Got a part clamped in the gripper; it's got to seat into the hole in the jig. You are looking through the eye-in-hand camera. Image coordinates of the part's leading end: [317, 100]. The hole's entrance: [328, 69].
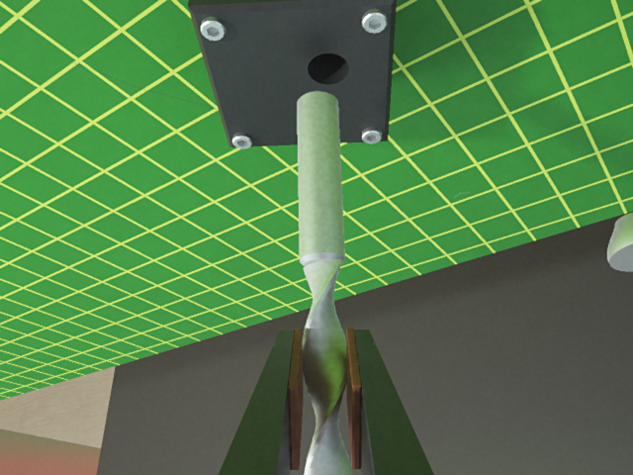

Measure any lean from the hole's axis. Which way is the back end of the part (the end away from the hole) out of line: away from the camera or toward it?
Away from the camera
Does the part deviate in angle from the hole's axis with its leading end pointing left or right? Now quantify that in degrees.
Left, 1 deg
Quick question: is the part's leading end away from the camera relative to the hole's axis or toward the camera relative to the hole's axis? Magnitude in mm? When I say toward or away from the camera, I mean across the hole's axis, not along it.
Away, 0.1 mm
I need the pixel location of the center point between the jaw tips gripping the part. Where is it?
[324, 363]
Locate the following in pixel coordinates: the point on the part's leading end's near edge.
[317, 90]
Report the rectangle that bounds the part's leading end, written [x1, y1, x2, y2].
[301, 90, 333, 109]
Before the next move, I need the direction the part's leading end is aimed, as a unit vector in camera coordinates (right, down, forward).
[-0.03, -0.93, 0.36]
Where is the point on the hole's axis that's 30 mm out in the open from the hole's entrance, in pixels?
[329, 154]
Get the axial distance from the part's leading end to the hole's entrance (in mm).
11.5 mm
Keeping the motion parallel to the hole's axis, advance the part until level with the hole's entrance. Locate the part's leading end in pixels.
[317, 69]
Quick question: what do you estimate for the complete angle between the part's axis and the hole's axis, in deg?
9 deg
